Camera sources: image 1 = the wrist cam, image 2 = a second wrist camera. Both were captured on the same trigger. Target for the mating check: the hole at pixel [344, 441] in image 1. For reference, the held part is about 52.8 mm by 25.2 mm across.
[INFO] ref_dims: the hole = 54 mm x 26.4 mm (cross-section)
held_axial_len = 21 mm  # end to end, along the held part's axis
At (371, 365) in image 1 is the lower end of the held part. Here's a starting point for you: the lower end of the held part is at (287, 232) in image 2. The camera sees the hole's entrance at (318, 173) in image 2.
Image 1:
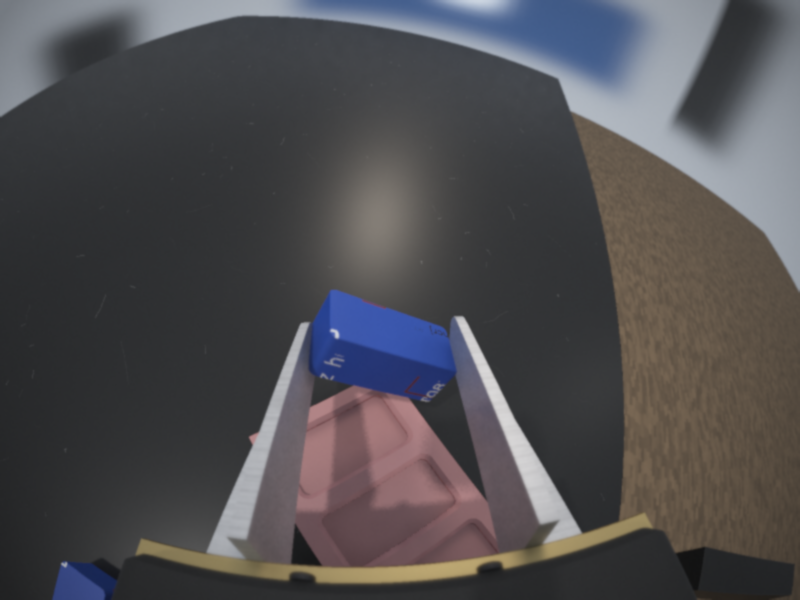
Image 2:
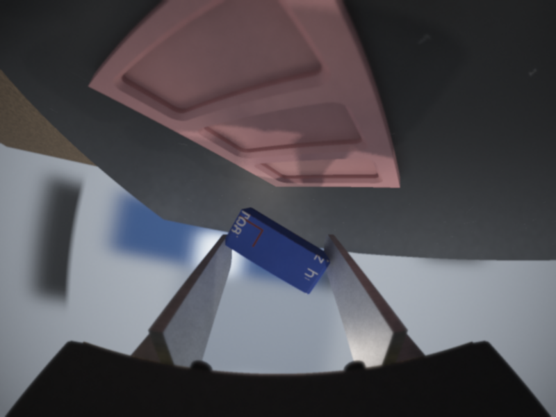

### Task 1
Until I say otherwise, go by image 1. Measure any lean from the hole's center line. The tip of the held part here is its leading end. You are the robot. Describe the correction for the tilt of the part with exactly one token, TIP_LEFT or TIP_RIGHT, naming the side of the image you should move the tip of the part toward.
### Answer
TIP_RIGHT
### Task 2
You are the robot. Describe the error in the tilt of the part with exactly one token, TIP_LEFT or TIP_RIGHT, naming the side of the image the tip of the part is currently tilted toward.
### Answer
TIP_LEFT
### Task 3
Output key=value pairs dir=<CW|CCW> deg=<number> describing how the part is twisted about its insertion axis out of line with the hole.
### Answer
dir=CW deg=30
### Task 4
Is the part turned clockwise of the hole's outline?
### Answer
Yes.
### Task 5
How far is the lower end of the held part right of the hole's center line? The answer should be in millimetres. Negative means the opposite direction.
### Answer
+5.5
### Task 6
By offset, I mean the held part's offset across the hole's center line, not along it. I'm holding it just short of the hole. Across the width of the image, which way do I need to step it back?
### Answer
To the left.
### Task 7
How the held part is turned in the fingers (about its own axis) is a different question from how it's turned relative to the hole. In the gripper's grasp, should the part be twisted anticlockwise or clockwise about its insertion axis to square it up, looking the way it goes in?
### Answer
Clockwise
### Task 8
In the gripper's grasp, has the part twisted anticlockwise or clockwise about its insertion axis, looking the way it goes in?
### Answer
Anticlockwise
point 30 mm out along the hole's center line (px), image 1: (346, 419)
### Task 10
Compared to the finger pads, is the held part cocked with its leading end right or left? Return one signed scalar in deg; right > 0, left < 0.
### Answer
-31
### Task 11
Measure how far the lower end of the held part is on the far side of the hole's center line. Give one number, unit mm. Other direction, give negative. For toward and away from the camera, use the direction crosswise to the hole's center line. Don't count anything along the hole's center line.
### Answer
+24.9
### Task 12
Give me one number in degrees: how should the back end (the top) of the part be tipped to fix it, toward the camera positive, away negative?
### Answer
+18°
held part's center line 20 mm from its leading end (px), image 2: (269, 263)
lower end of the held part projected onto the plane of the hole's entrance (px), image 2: (294, 183)
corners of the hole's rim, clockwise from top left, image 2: (255, 165), (369, 160), (379, 182), (282, 182)
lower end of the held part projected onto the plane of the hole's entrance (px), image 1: (365, 393)
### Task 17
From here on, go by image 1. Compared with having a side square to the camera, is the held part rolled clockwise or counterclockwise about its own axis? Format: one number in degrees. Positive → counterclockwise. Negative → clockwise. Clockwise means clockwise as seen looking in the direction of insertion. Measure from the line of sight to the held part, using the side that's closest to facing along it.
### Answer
+32
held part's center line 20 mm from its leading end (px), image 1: (396, 332)
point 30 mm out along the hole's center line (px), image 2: (310, 236)
